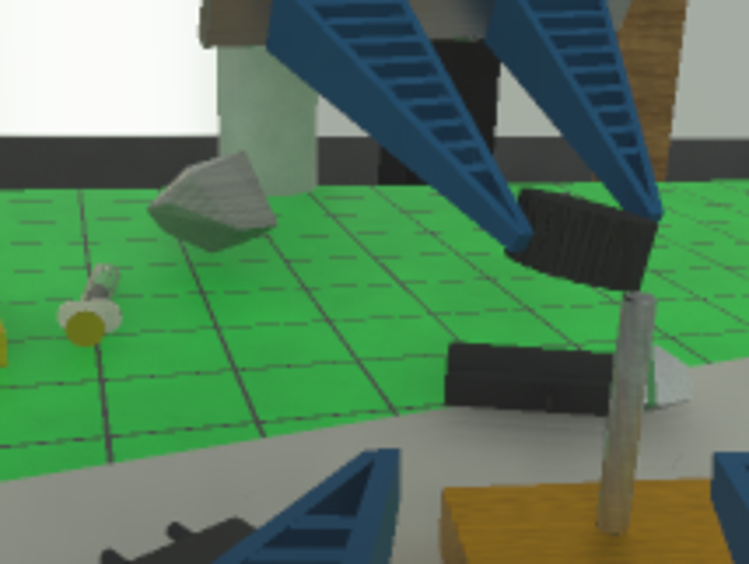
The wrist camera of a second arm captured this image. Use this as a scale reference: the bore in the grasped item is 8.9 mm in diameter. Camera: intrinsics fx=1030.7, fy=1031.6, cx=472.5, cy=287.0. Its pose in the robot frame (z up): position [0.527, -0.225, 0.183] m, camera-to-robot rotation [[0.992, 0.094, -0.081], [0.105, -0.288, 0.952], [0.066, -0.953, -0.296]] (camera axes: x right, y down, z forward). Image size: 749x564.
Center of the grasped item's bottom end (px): (571, 270)
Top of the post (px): (639, 295)
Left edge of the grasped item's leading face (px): (509, 253)
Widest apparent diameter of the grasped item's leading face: 130 px
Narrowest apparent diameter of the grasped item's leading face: 19 px
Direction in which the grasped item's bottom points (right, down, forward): [-0.25, 0.95, 0.18]
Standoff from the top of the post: 5.6 mm
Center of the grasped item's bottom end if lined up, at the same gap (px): (642, 273)
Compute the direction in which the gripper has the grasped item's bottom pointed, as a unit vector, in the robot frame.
[-0.17, -0.13, -0.98]
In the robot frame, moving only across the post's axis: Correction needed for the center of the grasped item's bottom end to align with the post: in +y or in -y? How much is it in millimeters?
Unclear from this view: somewhere between 3.0 mm -y and 9.0 mm +y. I'd look again from closer, or from another side.
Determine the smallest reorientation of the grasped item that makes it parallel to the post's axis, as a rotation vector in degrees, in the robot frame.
[7, -10, 0]
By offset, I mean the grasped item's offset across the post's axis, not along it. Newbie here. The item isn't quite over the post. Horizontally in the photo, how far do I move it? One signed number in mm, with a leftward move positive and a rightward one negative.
-16.8 mm
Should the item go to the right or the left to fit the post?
It should go to the right.
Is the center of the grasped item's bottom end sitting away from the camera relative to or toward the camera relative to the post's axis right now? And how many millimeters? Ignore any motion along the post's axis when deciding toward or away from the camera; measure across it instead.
Can't tell exactly from this view: somewhere between 8.0 mm toward and 5.0 mm away. I'd look again from closer, or from another side.
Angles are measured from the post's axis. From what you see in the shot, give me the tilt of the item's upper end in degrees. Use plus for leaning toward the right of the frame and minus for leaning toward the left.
9°
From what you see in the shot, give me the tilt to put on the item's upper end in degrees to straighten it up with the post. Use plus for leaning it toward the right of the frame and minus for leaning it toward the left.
-9°
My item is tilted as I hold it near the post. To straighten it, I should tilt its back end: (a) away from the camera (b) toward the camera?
b
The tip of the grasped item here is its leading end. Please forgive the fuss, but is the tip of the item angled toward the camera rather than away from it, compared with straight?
Yes
